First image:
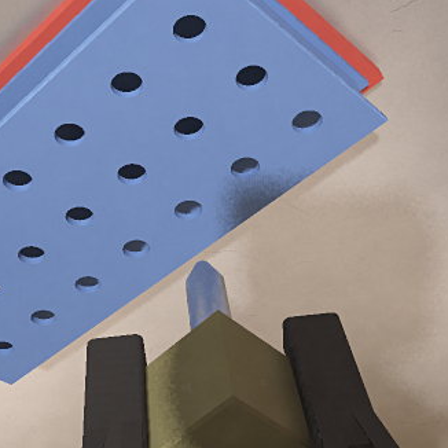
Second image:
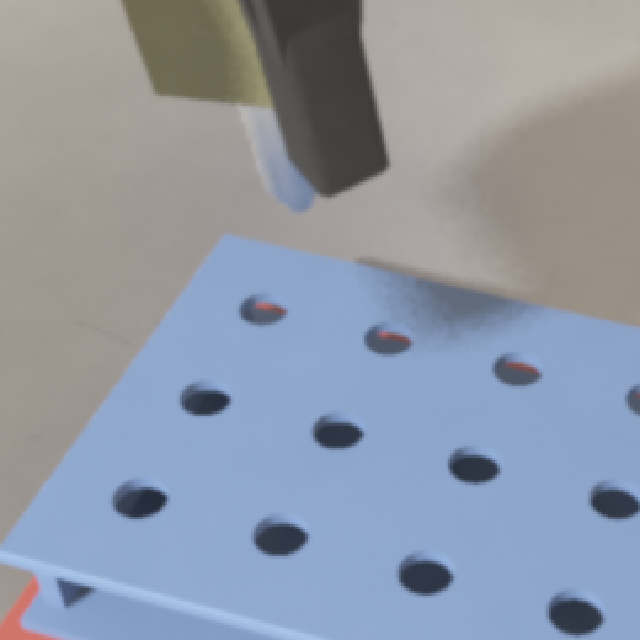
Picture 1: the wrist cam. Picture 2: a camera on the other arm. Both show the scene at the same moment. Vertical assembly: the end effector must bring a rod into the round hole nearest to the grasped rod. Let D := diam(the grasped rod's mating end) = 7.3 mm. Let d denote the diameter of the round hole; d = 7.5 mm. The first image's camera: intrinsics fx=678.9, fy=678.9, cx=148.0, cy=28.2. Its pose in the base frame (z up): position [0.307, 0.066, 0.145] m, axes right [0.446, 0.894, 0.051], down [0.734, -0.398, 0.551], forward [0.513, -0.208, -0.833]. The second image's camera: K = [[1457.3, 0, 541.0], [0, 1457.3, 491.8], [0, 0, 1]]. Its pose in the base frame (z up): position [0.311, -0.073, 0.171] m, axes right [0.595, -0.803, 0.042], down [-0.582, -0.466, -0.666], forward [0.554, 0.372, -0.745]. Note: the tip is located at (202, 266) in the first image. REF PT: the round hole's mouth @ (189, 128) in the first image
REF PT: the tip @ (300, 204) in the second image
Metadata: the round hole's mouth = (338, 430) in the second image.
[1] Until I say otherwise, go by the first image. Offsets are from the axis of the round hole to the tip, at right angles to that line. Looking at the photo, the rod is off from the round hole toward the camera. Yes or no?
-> Yes

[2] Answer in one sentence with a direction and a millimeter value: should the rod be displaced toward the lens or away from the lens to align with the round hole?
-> It should be displaced 3.0 mm away from the lens.

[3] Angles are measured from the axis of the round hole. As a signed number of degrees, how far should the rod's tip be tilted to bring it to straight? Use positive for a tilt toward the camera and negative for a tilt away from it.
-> +9°

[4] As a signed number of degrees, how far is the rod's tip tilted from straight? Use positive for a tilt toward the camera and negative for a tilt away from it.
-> -9°

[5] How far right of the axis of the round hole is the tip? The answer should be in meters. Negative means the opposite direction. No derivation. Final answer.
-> -0.0014
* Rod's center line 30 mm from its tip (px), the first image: (225, 414)
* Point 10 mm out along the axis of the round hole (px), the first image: (193, 157)
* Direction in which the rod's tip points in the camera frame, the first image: [-0.04, -0.42, 0.91]
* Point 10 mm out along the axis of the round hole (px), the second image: (333, 379)
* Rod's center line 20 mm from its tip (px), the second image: (260, 64)
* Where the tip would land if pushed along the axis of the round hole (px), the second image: (324, 444)
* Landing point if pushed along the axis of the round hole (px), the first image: (181, 120)

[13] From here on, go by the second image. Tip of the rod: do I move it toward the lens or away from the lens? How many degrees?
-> Toward the lens, 3°

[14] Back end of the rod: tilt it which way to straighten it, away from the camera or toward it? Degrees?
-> Away from the camera, 3°

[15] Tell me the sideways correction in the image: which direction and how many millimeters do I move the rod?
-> Right, 2.1 mm

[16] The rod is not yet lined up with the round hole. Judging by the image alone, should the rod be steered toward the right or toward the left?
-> Toward the right
